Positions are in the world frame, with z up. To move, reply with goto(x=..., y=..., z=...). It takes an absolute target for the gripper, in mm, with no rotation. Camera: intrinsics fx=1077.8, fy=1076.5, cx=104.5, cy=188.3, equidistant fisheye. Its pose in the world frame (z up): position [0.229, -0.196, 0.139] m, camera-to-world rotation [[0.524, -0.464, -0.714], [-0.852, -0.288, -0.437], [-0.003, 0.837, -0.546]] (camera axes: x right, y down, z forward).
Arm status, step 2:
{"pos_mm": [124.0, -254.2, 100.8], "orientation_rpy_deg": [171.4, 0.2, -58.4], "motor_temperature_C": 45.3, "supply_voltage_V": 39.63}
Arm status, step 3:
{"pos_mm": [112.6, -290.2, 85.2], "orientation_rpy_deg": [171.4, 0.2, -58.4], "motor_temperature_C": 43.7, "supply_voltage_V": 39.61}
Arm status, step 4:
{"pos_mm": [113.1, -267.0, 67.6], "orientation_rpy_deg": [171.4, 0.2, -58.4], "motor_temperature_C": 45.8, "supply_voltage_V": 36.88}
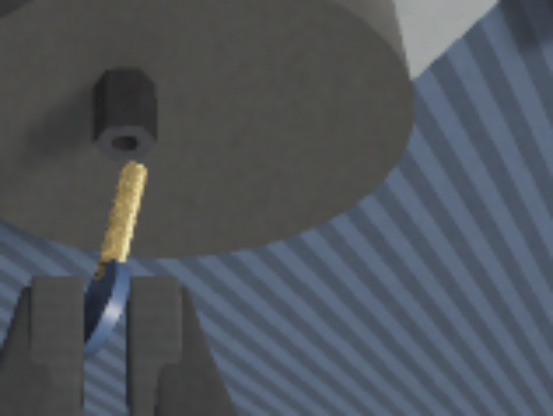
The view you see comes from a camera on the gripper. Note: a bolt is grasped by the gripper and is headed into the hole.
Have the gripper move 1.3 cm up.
goto(x=113.1, y=-267.0, z=80.6)
